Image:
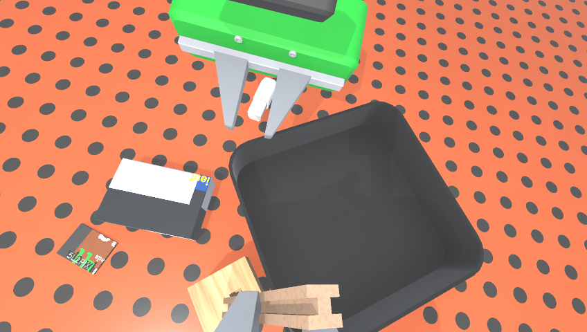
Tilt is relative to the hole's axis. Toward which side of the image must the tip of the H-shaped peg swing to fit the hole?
Right
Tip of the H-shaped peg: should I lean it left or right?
Right.
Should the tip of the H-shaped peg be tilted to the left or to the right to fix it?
The tip should be tilted to the right.
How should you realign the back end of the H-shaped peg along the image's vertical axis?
Tilt it down
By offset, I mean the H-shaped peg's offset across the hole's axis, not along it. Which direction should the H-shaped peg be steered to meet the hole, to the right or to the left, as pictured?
It should be steered to the left.
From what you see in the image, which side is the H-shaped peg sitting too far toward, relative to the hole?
The right
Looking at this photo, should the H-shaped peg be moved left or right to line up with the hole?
It should be moved left.
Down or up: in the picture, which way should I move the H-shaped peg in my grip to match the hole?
down
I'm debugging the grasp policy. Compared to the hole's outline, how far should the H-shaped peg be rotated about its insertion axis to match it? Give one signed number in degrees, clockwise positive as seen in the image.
-29°
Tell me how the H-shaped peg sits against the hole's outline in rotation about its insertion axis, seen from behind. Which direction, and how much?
Clockwise, 29 degrees
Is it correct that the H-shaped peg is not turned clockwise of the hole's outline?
No
